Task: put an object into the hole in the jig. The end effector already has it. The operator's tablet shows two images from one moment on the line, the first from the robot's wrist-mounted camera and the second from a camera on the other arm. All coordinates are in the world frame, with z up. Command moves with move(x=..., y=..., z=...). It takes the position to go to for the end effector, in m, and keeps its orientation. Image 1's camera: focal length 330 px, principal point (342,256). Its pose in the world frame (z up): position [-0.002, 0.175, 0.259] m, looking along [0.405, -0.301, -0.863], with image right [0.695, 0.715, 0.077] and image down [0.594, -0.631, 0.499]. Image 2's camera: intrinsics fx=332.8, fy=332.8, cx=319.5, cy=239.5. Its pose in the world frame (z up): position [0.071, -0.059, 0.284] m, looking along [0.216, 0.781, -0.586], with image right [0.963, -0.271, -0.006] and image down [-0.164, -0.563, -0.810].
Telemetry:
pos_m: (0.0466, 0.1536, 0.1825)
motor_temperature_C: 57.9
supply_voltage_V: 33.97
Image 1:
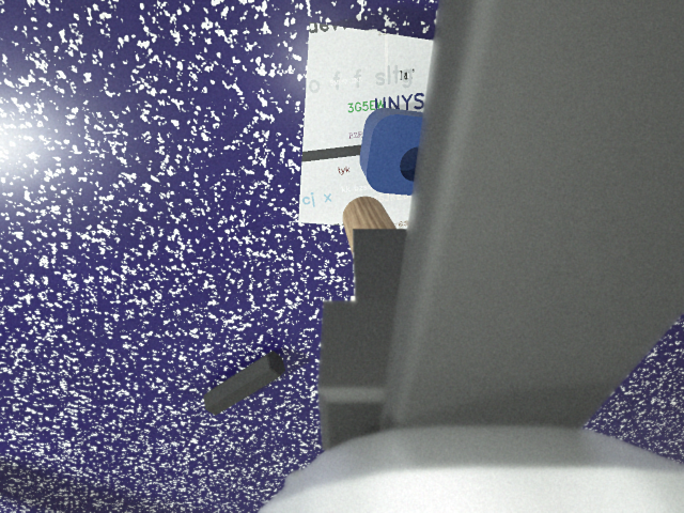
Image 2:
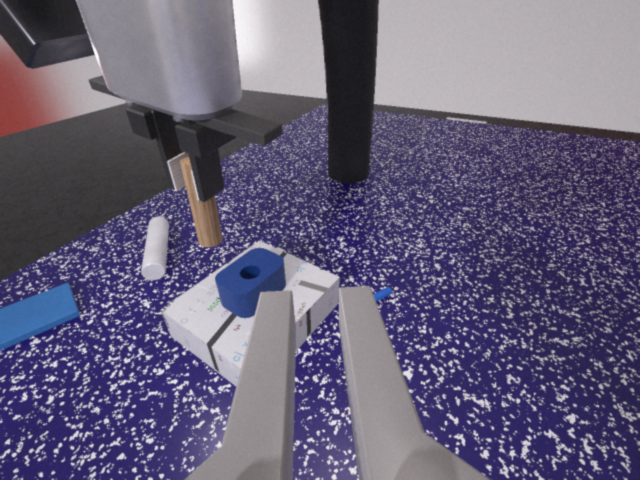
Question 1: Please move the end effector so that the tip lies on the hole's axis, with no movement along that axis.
move(x=0.0704, y=0.1833, z=0.1825)
